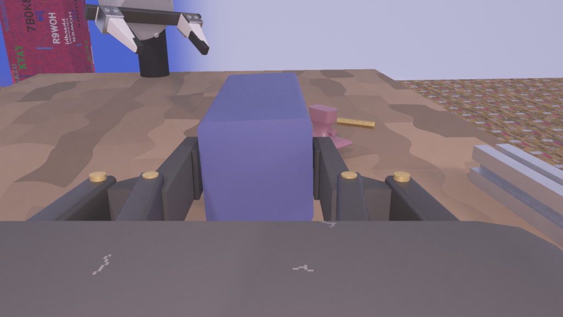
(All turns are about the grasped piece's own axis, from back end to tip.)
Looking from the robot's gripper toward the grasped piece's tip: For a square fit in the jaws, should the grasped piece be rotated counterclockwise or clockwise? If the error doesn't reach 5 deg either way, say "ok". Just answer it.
ok

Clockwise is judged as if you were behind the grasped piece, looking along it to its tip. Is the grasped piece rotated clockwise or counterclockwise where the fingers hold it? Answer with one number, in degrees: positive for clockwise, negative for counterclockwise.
-2

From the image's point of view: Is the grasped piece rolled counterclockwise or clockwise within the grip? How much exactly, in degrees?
Counterclockwise, 2 deg
